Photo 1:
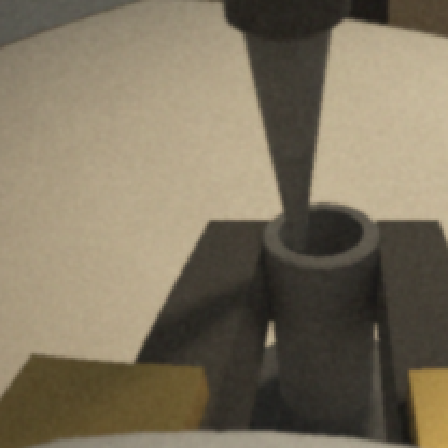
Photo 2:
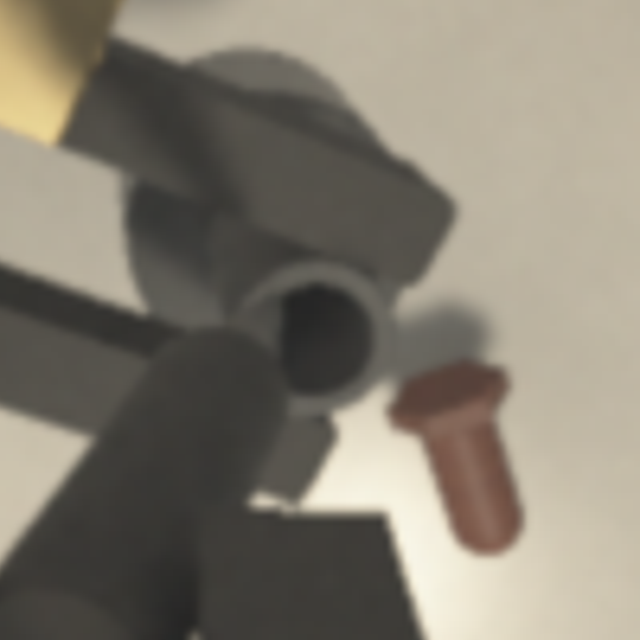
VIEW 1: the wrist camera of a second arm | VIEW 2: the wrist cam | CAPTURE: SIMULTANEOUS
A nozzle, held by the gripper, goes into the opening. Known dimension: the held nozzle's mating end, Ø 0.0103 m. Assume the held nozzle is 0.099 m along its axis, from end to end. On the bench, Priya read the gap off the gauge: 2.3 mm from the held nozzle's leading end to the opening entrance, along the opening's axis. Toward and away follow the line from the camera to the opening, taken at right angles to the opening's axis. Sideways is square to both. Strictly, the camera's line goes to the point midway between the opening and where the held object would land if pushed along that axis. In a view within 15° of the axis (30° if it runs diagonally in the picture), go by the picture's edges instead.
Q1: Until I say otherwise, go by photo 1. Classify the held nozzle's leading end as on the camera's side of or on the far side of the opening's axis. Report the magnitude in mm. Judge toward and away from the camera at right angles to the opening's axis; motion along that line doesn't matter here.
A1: camera's side, 7 mm
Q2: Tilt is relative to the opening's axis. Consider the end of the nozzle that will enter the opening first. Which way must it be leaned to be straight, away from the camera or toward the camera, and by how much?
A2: Toward the camera, 15°
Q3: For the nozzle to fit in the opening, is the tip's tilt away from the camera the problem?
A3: Yes
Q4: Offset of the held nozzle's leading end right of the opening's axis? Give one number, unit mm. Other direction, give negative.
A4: -4
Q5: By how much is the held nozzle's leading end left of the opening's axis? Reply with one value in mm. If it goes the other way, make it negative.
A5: +4
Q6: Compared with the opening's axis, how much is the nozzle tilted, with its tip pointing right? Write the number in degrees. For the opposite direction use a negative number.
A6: 0
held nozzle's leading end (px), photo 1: (298, 245)
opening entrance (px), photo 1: (320, 231)
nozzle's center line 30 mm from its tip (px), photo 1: (289, 83)
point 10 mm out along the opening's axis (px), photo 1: (319, 179)
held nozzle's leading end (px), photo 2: (273, 299)
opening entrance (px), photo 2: (315, 340)
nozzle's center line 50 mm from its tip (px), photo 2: (198, 429)
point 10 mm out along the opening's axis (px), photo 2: (327, 370)
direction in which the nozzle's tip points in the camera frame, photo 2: [0.22, -0.35, 0.91]
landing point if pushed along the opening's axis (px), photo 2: (271, 293)
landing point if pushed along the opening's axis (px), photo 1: (298, 257)
